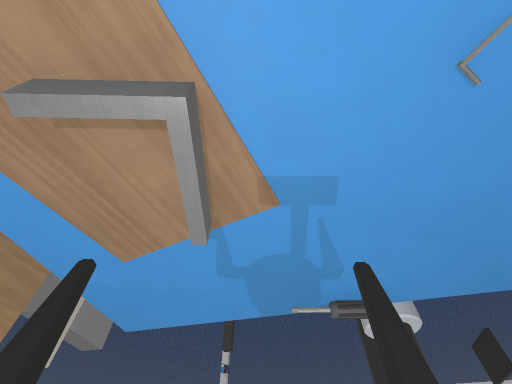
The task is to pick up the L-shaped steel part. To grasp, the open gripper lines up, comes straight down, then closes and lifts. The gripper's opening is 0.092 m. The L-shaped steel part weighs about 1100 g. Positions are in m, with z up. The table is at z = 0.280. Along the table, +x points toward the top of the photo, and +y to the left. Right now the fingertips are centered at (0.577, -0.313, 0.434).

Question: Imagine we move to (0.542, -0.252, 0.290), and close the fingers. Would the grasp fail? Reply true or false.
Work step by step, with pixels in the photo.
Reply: Open fingertips: (119, 146) and (226, 148)
Their height above the table: 0.010 m
Way in: clear.
The fingers overlap it by 0.023 m from their tips.
Width at the pads: 0.016 m
Once gripped, the pads press on it head-on.
Weight: about 1100 g
Center of mass: (158, 147), 0.026 m horizontally from the middle of where it's gripped
The pads can hold that.
Answer: false
